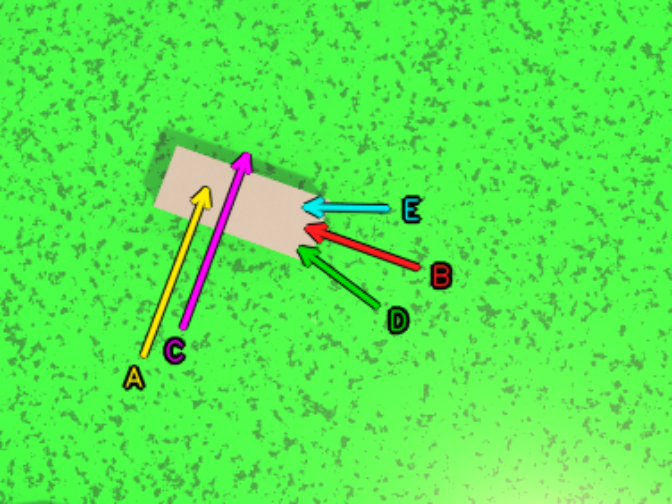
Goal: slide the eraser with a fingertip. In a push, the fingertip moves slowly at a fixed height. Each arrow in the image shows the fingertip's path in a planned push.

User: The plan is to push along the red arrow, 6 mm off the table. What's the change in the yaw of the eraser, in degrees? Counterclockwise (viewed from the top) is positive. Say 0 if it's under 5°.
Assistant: 0
